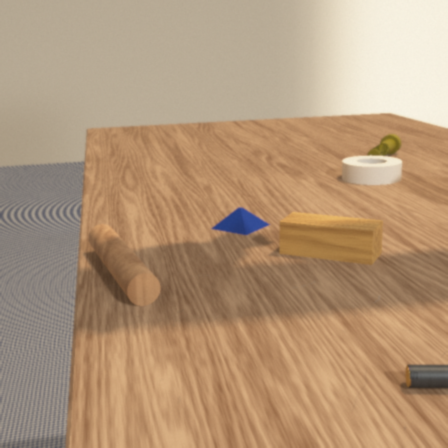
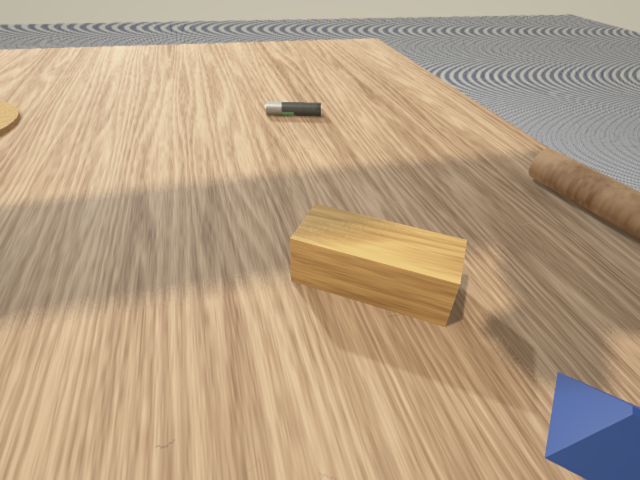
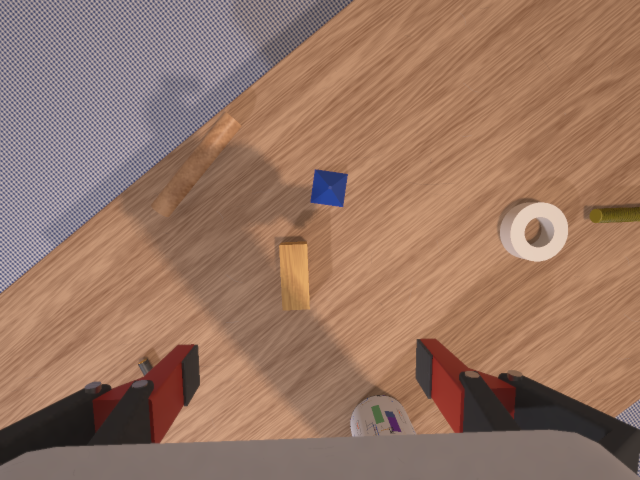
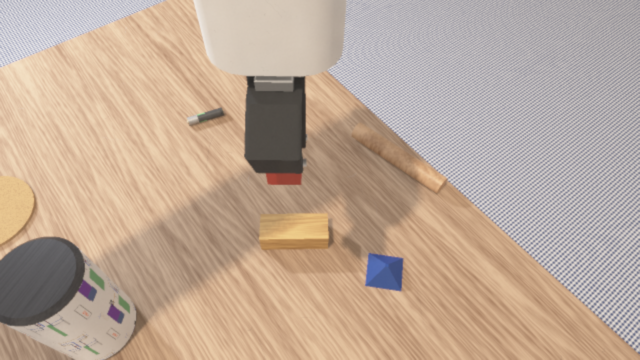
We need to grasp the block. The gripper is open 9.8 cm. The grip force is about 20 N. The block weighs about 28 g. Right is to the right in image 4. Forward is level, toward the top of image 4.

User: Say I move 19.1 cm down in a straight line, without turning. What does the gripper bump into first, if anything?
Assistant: Nothing
